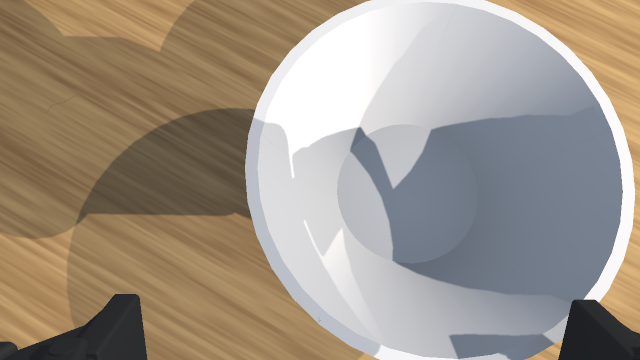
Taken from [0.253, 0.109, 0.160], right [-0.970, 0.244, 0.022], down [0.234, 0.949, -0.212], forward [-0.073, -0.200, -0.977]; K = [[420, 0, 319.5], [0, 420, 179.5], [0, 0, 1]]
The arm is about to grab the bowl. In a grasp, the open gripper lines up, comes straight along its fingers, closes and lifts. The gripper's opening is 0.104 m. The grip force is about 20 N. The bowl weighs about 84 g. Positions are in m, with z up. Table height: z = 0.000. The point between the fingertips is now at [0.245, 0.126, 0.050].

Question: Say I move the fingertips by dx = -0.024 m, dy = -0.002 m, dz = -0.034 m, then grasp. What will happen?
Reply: It slips out as the fingers close.
